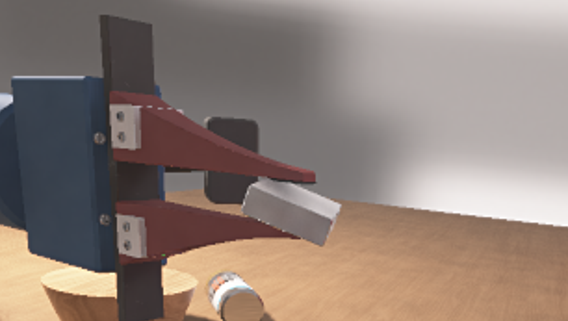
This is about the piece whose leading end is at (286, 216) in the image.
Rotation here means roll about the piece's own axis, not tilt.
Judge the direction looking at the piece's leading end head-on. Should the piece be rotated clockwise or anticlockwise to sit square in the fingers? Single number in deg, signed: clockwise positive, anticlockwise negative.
-19
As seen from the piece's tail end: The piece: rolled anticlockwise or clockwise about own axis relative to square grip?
anticlockwise
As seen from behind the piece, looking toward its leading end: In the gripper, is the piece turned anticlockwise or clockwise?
anticlockwise
